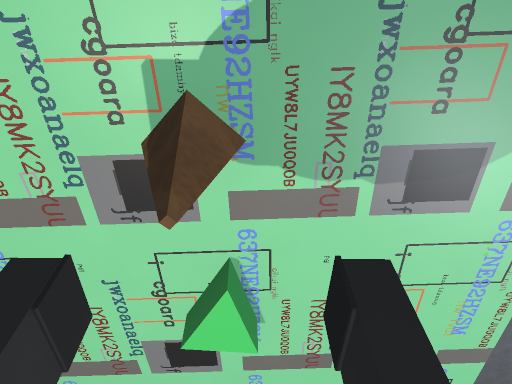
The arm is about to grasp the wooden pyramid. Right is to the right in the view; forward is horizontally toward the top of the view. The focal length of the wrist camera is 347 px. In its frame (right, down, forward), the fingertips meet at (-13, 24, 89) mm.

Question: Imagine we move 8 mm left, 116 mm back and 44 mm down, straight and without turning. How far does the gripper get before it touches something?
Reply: All the way

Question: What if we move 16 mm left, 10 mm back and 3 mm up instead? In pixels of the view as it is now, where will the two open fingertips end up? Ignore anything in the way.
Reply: (26, 324) and (267, 323)

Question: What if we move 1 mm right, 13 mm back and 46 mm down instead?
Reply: (141, 218) and (303, 219)

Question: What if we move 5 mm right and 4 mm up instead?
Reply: (97, 299) and (352, 299)
